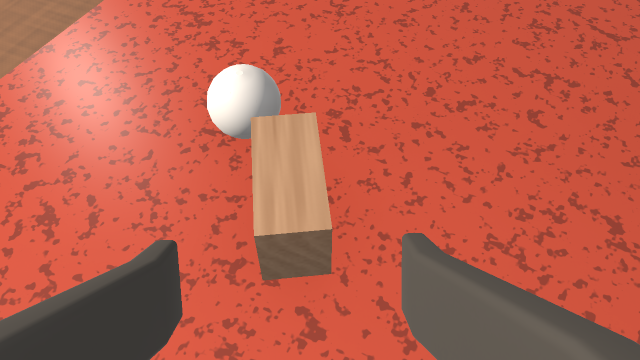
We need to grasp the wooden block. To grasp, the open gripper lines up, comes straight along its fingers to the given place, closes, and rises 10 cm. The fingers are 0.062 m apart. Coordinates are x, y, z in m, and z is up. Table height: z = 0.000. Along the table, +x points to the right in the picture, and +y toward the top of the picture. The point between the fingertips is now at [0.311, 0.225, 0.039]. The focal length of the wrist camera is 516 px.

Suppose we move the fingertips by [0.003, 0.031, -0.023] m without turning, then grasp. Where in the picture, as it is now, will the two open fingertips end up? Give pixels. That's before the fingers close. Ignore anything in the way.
[217, 232] and [393, 227]

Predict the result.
It's held firmly, and lifts cleanly.
